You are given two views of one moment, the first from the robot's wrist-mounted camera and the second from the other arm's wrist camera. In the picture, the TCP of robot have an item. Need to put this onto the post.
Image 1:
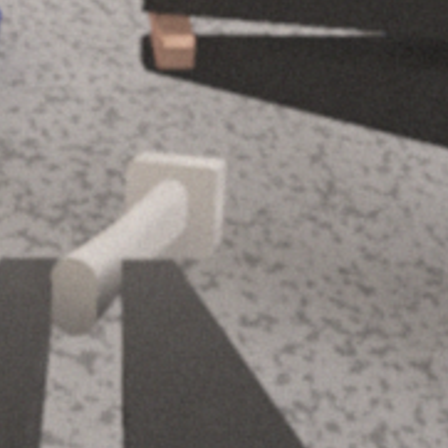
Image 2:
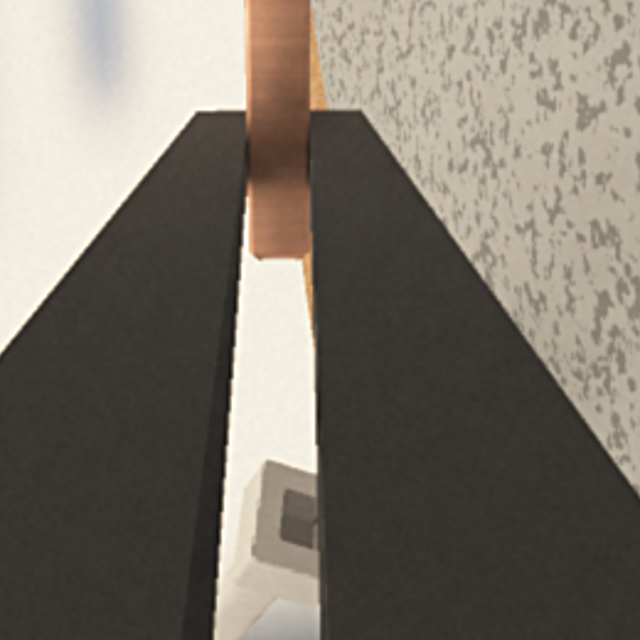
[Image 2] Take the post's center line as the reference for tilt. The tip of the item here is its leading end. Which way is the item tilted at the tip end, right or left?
Right
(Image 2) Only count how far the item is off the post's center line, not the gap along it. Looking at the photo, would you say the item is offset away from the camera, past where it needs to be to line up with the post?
Yes
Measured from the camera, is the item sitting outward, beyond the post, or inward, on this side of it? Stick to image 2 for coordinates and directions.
Outward
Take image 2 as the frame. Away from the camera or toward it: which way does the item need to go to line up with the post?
toward
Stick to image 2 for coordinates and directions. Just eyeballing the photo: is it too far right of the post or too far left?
It's too far right.
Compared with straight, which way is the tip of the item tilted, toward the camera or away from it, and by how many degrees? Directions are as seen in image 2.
Toward the camera, 22°
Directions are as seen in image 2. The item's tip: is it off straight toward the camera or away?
Toward, by 22°.
